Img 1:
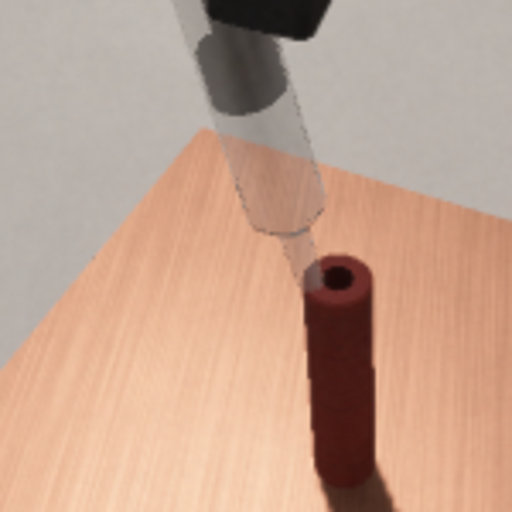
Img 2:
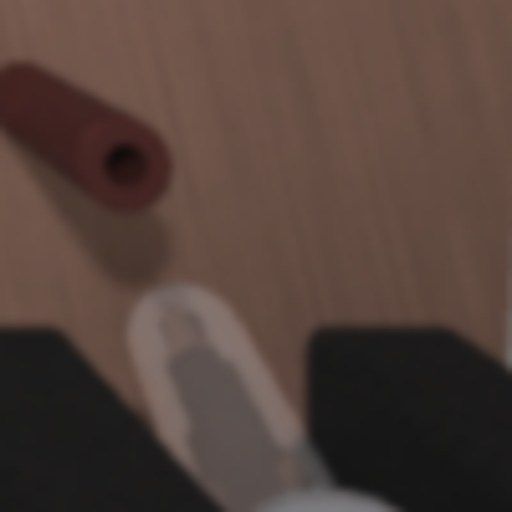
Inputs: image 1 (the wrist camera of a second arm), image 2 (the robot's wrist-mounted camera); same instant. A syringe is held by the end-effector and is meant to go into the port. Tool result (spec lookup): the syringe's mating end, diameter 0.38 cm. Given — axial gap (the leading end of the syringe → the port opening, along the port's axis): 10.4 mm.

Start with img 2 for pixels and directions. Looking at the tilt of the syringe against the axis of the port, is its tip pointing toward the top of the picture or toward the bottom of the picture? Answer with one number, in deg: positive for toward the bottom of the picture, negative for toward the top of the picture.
0
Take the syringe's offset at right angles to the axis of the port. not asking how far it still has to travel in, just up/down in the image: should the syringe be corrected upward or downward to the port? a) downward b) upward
b
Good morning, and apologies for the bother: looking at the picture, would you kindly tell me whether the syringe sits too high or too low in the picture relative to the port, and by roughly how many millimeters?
Too low, by 10 mm
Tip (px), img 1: (310, 281)
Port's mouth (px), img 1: (337, 278)
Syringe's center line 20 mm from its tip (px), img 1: (268, 149)
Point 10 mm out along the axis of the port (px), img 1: (335, 222)
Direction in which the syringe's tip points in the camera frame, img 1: [0.24, 0.79, 0.56]
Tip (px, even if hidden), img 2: (169, 304)
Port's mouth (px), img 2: (126, 165)
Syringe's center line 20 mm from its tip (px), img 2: (199, 370)
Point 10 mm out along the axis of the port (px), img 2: (160, 187)
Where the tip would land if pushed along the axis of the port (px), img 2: (133, 274)
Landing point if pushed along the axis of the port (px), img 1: (313, 339)
